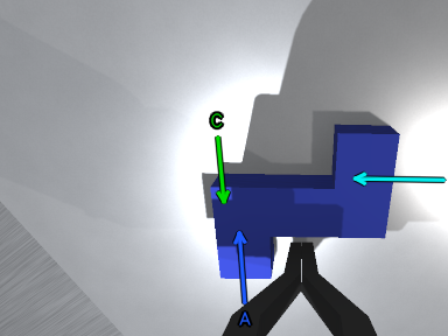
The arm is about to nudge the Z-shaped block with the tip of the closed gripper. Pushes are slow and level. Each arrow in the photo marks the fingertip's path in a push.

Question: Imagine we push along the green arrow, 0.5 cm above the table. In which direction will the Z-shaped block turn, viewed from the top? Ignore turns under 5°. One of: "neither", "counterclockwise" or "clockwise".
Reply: counterclockwise
